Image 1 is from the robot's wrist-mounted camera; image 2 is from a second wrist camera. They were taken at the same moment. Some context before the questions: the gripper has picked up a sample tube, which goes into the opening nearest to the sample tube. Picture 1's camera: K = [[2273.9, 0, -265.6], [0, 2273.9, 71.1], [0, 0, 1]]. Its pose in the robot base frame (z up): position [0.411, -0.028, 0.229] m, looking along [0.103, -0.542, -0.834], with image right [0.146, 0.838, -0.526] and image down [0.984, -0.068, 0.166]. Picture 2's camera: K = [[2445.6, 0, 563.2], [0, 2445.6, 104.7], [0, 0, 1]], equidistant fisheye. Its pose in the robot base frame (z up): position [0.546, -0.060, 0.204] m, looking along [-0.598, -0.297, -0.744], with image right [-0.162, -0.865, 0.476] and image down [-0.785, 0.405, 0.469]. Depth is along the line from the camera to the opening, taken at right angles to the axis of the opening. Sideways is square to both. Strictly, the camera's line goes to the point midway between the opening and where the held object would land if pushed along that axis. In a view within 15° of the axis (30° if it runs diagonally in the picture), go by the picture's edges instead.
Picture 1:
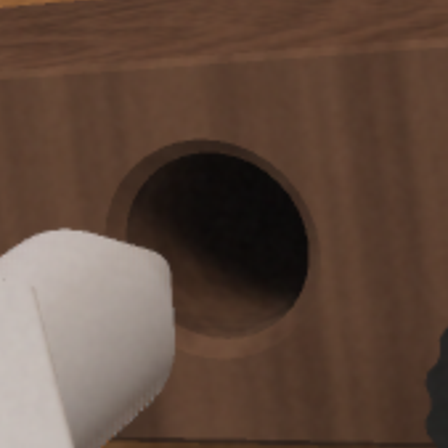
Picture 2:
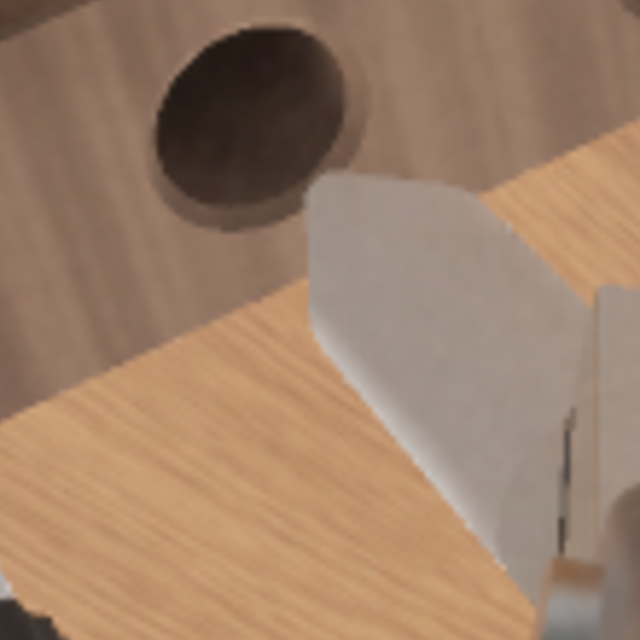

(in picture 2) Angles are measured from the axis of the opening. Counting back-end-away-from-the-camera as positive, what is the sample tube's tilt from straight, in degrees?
-3 degrees

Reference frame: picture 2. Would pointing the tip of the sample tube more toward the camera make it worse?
No

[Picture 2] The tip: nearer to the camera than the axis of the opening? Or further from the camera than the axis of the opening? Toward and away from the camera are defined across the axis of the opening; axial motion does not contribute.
further
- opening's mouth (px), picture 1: (209, 249)
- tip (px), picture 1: (148, 272)
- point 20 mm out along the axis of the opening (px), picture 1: (106, 317)
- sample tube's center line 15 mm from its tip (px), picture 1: (63, 339)
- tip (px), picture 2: (329, 194)
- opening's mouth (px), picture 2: (258, 126)
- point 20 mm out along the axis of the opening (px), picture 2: (379, 276)
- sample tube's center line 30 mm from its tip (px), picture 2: (540, 426)
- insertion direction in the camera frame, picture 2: [-0.48, -0.47, 0.74]
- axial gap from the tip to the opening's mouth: 9.5 mm
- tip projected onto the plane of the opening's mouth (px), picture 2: (275, 126)
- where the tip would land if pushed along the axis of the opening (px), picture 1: (195, 242)

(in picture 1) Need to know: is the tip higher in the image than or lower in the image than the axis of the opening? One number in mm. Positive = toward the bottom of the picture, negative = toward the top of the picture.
-0.4

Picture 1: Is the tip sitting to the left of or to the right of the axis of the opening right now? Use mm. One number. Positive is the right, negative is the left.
-1.2
